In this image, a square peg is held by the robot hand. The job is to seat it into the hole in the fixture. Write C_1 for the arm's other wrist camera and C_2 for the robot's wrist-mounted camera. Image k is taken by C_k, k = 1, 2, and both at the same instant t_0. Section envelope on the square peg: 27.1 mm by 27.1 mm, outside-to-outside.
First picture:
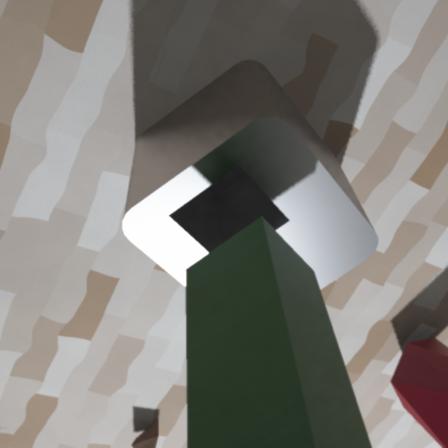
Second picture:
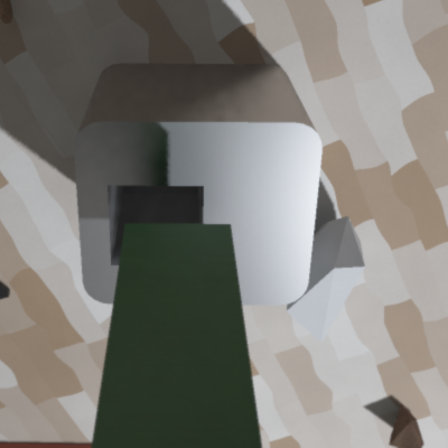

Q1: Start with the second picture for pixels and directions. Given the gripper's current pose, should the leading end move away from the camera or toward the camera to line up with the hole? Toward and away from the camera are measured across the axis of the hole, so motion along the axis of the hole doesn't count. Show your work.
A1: The second picture: leading end at [177, 267], hole at [156, 226]
The first picture: leading end at [251, 270], hole at [230, 218]
Let g be the gap along the axis, d the offset away from the second picture's camera, and s the offset to the right in the second picture
s ≈ 6.4 mm
In the second picture it looks 10.2 mm out along the axis: 0.54 g + 0.84 d - 0.03 s = 10.2
In the first picture it looks 3.9 mm across the axis (right is positive): -0.87 d + 0.49 s = 3.9
Solving: g = 20.6 mm, d = -0.9 mm
Final answer: Away
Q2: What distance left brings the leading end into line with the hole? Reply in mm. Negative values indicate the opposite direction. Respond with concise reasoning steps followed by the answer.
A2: Leading end at [177, 267], hole at [156, 226]
Gap along the axis ≈ 20.5 mm
Pushed straight in, it lands at [178, 225]
Its miss has a component of 21.7 px right
Scale that way ≈ 3.37 px/mm
Offset = 21.7 / 3.37 = 6.4 mm
Final answer: 6.4
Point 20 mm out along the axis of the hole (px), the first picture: [236, 257]
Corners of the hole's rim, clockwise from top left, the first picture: [167, 215], [239, 164], [290, 220], [223, 266]
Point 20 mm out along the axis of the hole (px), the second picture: [153, 268]
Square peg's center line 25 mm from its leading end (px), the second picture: [177, 334]
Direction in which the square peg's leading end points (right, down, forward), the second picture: [0.00, -0.38, 0.93]
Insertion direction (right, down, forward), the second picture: [0.00, -0.38, 0.93]
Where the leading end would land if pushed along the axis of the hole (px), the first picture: [244, 229]
